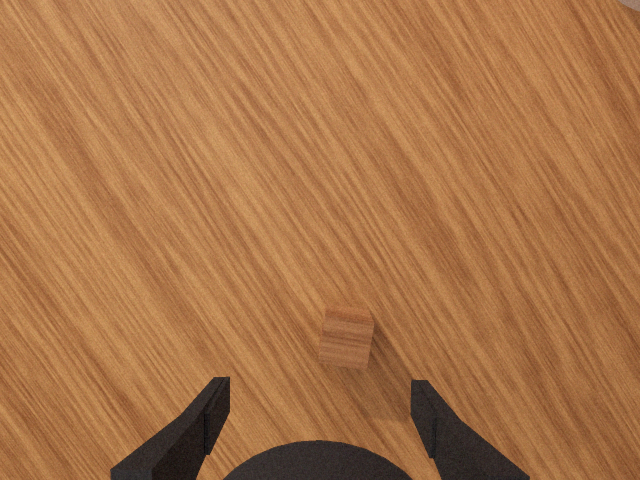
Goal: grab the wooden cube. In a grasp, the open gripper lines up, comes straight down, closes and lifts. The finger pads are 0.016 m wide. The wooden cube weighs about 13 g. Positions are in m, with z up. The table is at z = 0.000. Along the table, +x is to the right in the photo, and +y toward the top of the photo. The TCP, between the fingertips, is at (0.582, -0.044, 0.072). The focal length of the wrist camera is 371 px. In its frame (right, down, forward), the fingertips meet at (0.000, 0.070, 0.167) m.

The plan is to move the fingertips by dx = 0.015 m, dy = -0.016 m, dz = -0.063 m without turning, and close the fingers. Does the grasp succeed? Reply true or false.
false
